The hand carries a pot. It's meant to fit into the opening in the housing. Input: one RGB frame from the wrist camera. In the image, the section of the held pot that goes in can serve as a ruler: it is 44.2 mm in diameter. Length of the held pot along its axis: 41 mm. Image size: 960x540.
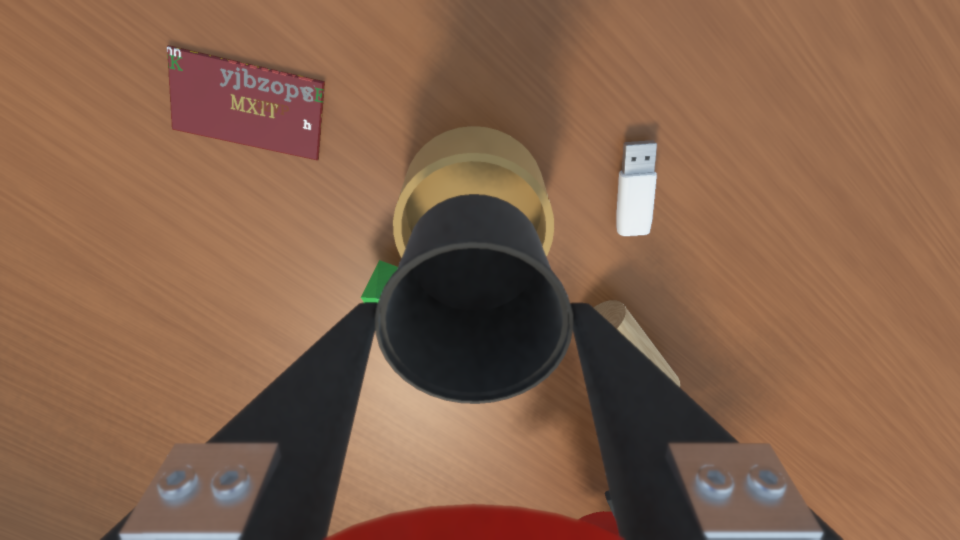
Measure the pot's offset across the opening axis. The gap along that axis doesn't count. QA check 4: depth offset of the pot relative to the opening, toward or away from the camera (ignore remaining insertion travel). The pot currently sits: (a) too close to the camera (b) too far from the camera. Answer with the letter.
a

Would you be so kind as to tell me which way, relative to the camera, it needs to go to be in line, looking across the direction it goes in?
Away from the camera
